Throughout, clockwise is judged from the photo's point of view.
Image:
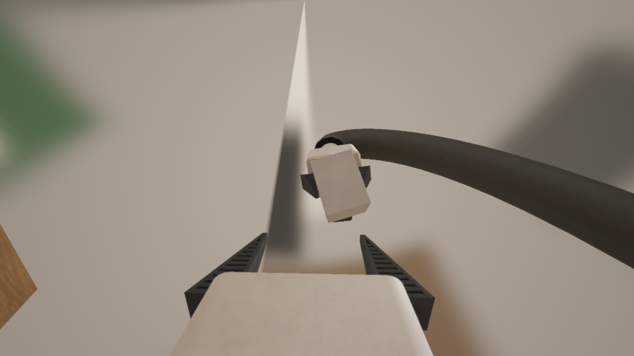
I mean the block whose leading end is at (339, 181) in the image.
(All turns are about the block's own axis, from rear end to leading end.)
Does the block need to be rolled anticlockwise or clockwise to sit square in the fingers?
clockwise
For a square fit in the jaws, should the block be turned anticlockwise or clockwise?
clockwise
